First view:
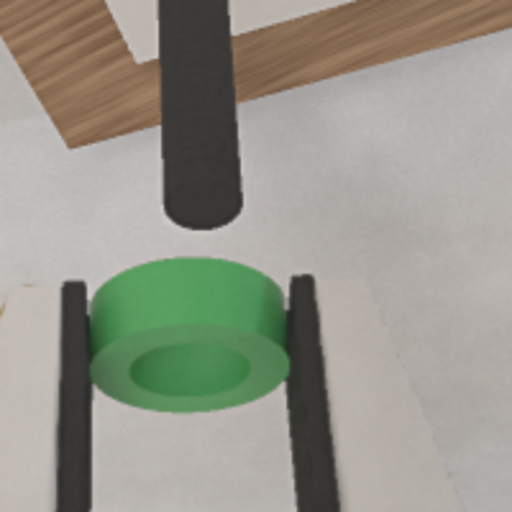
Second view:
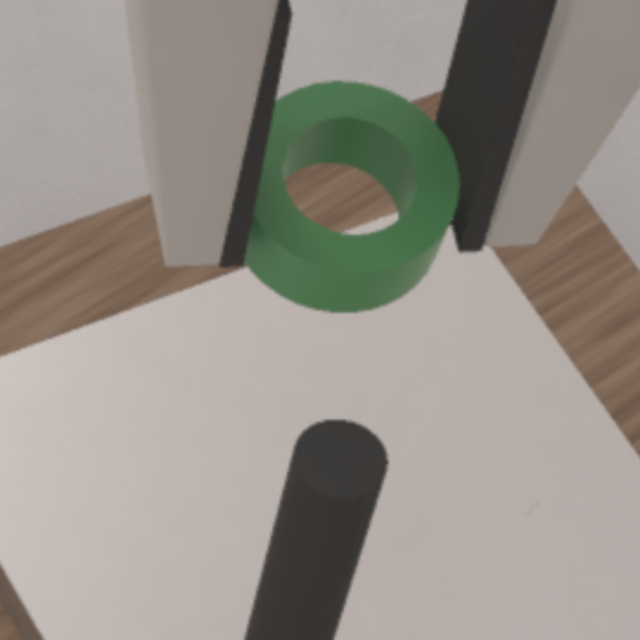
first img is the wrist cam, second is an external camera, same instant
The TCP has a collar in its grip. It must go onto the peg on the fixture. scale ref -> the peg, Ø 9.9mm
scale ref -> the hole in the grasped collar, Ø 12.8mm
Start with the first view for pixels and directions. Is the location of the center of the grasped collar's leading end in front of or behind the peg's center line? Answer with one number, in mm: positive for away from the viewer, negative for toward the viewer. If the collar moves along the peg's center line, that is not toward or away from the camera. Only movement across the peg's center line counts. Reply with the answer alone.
-11.3
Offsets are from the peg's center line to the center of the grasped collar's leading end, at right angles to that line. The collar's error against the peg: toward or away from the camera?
Toward
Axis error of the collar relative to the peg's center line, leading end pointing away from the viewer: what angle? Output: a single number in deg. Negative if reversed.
-8
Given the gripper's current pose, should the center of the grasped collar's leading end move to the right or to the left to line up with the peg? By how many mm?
2.3 mm right
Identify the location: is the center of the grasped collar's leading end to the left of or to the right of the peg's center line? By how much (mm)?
2.3 mm left
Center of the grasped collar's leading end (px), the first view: (187, 306)
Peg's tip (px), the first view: (203, 204)
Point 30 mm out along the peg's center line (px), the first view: (213, 406)
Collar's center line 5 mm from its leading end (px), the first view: (188, 347)
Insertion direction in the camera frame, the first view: [-0.02, -0.82, 0.57]
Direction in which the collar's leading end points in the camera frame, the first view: [-0.02, -0.89, 0.45]
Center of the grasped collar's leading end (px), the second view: (334, 219)
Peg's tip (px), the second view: (340, 458)
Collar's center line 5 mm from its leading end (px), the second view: (344, 191)
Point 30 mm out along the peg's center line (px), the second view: (394, 271)
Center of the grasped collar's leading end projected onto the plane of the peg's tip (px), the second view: (296, 372)
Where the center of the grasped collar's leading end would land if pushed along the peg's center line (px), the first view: (181, 141)
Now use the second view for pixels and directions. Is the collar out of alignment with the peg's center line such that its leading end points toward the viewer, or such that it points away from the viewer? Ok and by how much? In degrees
8 degrees away
